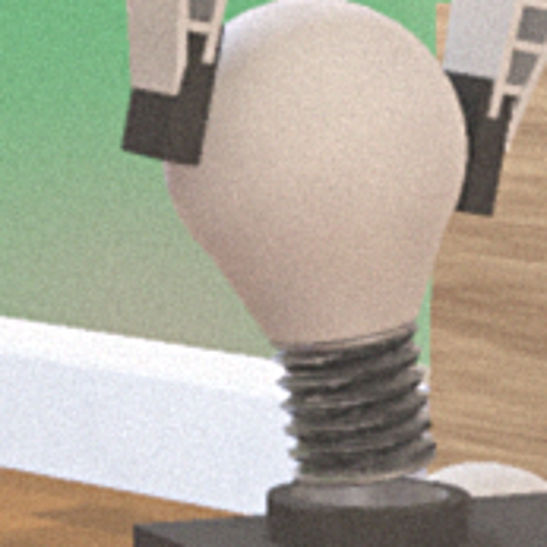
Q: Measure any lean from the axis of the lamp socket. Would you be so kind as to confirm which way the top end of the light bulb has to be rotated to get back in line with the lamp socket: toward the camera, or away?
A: Away
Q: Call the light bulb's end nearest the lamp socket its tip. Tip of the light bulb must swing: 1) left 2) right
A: 1
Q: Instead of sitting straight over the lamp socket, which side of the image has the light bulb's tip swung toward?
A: Right
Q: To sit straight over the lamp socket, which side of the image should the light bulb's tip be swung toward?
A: Left
